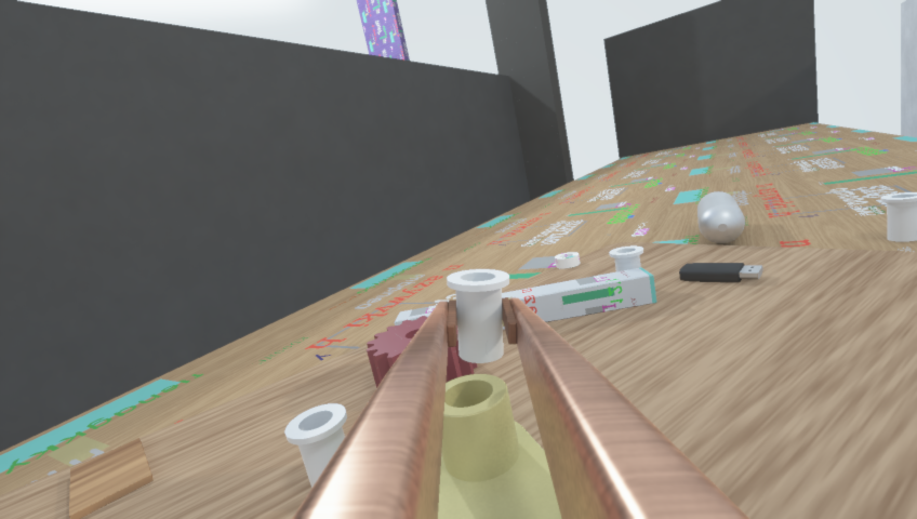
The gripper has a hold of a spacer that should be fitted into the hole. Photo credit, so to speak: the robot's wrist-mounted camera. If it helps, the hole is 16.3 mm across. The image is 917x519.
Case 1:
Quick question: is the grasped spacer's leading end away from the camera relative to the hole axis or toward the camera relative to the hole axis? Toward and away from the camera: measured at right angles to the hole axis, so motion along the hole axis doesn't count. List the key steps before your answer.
Tip at (481, 353), hole at (468, 393)
Gap along the axis ≈ 10.1 mm
Pushed straight in, it lands at (487, 381)
Its miss has a component of 7.3 px away from the camera
Scale that way ≈ 1.51 px/mm
Offset = 7.3 / 1.51 = 4.8 mm
=> away

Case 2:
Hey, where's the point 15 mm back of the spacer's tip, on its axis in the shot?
(479, 309)

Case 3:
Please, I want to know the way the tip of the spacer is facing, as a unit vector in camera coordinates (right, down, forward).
[0.05, 0.98, 0.21]

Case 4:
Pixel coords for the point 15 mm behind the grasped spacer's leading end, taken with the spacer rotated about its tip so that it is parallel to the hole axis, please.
(471, 310)

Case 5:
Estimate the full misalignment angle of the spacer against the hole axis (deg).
9
